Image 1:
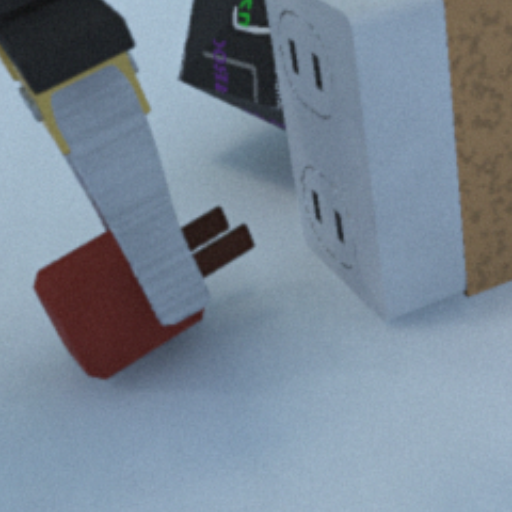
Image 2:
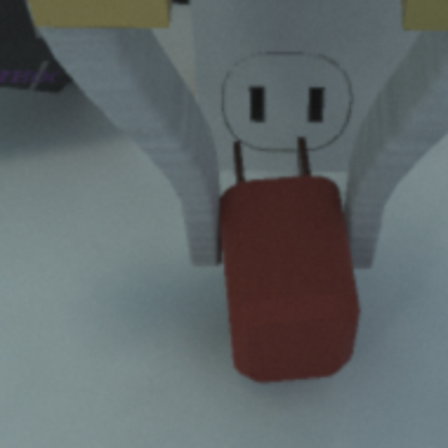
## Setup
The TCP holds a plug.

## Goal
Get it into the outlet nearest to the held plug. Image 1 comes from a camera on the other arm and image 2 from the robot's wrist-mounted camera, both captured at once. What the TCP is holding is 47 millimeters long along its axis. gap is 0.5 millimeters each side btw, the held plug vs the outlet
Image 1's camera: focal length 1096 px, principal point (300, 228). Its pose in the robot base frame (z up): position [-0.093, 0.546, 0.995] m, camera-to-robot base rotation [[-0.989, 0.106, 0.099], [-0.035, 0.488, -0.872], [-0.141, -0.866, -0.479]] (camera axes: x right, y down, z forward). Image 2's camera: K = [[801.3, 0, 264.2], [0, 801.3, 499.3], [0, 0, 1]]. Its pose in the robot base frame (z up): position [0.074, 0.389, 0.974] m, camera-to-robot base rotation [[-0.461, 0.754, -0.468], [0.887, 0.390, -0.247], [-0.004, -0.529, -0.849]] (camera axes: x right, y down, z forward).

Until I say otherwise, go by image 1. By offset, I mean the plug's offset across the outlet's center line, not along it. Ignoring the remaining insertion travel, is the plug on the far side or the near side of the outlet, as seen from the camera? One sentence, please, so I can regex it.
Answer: It is on the far side.
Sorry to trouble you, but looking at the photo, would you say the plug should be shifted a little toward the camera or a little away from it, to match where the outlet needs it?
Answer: toward
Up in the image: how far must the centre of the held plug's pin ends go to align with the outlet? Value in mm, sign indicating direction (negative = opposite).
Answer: -4.9
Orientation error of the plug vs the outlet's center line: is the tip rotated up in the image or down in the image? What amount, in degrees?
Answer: up, 12°
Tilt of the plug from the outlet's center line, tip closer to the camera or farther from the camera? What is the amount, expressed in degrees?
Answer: farther, 1°
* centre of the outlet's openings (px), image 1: (327, 216)
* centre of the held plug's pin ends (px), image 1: (237, 225)
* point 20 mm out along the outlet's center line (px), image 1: (250, 242)
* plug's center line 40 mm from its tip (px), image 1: (88, 315)
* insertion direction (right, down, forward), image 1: [0.90, -0.31, 0.30]
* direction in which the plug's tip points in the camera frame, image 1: [0.81, -0.50, 0.31]
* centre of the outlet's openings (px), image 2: (286, 104)
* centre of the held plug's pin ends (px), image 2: (268, 150)
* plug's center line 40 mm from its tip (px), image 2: (291, 318)
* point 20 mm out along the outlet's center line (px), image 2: (285, 162)
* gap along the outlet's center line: 21.3 mm
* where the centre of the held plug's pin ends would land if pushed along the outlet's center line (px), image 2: (271, 88)
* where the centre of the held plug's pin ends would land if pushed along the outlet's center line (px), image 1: (319, 197)
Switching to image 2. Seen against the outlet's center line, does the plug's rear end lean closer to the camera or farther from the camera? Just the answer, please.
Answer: farther
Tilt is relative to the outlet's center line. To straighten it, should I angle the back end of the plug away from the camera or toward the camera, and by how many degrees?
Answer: Toward the camera, 10 degrees
